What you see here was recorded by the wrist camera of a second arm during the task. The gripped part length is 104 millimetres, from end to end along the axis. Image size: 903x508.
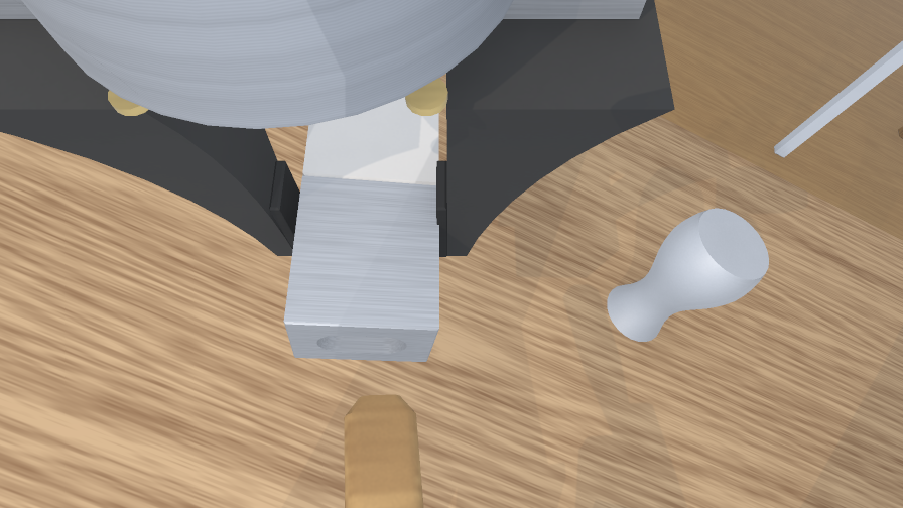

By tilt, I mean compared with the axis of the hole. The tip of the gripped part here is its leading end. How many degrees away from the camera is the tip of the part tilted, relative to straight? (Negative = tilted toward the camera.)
7°
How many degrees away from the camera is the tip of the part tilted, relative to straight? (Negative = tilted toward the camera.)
7°
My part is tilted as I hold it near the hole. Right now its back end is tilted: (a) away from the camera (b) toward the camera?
b
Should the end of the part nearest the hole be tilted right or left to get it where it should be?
right
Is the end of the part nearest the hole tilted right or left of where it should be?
left
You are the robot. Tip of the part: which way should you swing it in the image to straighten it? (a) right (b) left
a
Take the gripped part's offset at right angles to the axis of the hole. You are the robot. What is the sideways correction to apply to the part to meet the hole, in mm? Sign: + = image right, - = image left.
-4.4 mm
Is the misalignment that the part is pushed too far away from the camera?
Yes
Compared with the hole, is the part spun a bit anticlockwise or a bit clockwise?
clockwise
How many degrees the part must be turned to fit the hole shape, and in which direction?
4° counterclockwise
